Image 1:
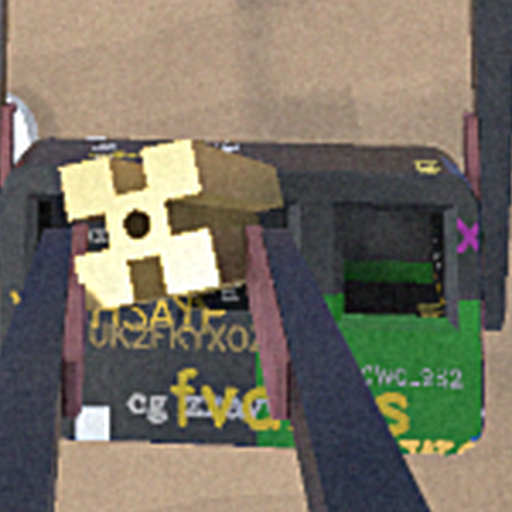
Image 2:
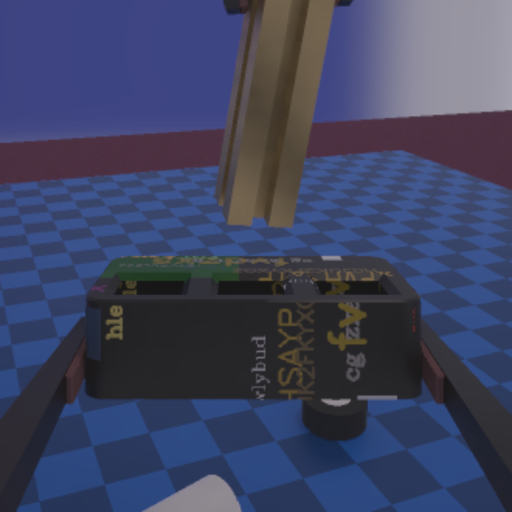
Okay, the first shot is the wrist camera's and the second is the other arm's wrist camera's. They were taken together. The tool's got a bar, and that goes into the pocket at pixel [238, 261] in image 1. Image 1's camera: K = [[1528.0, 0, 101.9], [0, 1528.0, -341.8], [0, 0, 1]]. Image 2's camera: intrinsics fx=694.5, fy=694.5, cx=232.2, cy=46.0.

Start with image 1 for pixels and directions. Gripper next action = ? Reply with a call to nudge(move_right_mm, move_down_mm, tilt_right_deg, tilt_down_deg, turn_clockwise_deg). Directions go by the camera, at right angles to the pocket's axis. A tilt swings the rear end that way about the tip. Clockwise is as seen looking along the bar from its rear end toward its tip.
nudge(0.0, 9.7, 9, 14, 14)
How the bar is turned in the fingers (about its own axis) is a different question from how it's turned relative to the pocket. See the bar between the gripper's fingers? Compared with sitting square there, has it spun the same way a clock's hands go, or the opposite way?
It has spun the opposite way to a clock's hands, by 11°.
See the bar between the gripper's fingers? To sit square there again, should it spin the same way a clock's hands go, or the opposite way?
It should spin the same way as a clock's hands, by 11°.
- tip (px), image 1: (237, 230)
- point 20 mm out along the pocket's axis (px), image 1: (237, 300)
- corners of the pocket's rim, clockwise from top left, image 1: (187, 208), (288, 211), (289, 315), (188, 312)
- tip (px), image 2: (251, 211)
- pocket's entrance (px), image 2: (250, 282)
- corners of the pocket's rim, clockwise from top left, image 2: (218, 274), (281, 274), (286, 292), (217, 292)
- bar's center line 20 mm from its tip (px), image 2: (266, 128)
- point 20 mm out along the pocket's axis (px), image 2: (250, 199)
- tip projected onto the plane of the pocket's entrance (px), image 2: (251, 294)
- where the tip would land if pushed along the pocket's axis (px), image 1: (237, 198)
